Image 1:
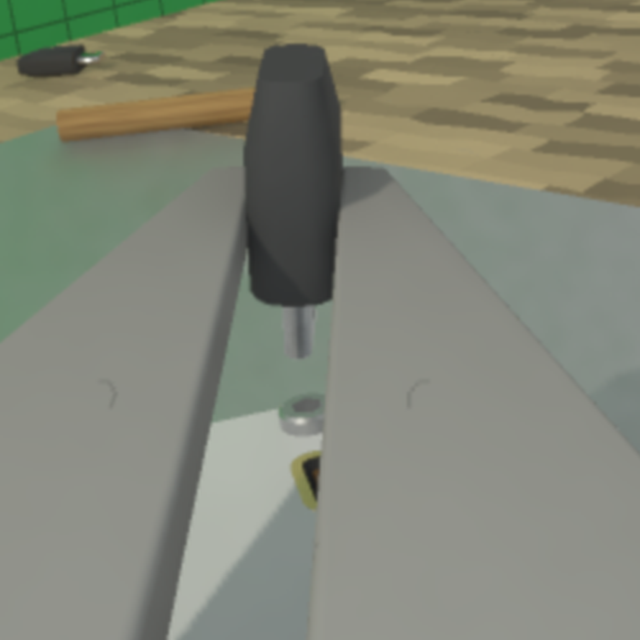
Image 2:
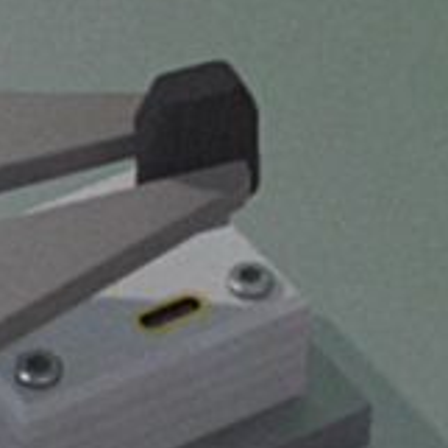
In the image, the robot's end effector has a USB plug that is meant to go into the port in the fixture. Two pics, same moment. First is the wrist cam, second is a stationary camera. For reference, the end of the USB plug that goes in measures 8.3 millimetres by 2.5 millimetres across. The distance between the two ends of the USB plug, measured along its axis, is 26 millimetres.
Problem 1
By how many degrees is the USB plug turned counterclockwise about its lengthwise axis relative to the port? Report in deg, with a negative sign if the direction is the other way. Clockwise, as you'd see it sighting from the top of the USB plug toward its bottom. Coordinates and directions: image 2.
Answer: -15

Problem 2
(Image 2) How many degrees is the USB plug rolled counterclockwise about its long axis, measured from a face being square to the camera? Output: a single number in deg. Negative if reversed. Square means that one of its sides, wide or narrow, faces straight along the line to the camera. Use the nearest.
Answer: 17

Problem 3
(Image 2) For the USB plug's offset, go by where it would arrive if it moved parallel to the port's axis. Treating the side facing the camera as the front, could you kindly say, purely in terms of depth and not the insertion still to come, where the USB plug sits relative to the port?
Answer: Behind it

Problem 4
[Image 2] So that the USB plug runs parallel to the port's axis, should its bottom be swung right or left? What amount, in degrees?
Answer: Left, 3°

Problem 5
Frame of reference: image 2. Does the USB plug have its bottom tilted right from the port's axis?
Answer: Yes

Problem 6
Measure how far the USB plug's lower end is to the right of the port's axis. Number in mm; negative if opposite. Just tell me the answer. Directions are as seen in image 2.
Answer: 3.1

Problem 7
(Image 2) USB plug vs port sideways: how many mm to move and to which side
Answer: 3.1 mm, left

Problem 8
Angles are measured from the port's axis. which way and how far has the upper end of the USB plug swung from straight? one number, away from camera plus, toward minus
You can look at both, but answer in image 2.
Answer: -8°

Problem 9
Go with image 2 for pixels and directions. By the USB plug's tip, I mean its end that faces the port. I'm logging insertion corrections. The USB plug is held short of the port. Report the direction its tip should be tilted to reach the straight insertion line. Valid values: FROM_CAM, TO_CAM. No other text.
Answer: TO_CAM
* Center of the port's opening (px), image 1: [323, 479]
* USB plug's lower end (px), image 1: [300, 337]
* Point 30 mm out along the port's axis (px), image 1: [280, 167]
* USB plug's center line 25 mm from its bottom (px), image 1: [292, 75]
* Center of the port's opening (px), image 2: [169, 312]
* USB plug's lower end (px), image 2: [199, 226]
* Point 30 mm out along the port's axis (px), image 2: [178, 128]
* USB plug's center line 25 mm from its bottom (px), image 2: [195, 88]
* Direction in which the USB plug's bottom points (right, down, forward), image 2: [0.03, 0.66, 0.75]
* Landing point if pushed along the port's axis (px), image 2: [195, 303]
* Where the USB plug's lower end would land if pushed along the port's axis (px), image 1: [317, 460]

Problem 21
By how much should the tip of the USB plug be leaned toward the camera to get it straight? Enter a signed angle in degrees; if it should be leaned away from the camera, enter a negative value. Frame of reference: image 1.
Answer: 6°

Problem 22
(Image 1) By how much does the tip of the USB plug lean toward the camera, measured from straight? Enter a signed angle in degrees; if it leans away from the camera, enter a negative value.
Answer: -6°

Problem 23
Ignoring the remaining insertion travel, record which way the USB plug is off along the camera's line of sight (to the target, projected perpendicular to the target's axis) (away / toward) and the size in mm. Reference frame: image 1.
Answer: Away, 3.6 mm
